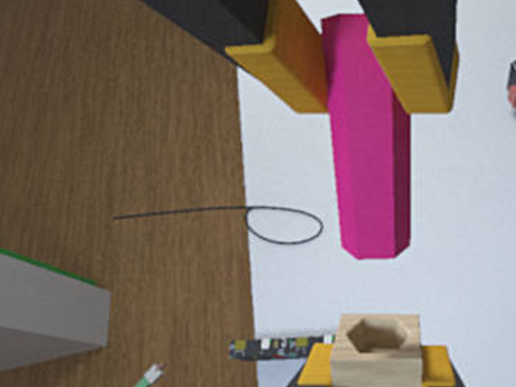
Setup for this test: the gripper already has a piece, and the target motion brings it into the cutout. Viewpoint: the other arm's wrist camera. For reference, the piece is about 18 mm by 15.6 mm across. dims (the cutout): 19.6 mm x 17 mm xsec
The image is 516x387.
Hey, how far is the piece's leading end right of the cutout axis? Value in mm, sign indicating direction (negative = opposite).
-0.1

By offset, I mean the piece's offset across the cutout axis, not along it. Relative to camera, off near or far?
Near

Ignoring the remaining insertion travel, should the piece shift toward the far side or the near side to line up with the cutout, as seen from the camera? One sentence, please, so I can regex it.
It should shift toward the far side.

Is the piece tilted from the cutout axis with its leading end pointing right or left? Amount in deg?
right, 1.1°
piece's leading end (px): (376, 246)
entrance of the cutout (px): (378, 334)
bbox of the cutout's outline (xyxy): [347, 317, 408, 352]
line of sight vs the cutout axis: 53.1°
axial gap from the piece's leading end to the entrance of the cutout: 30.0 mm
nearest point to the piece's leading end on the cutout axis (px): (376, 242)
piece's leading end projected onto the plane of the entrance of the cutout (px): (378, 339)
